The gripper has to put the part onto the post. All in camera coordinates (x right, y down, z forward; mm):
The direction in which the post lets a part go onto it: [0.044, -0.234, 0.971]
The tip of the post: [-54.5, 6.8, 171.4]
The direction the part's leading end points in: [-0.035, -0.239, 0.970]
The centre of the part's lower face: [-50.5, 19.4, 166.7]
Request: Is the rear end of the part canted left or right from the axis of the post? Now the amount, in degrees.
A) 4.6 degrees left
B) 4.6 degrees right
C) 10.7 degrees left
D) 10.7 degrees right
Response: B

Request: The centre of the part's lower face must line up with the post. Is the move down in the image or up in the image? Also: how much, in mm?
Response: 11.2 mm up

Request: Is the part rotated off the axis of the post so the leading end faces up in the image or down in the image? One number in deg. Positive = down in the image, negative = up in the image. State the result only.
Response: -0.3

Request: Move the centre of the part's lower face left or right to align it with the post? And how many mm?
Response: 4.3 mm left
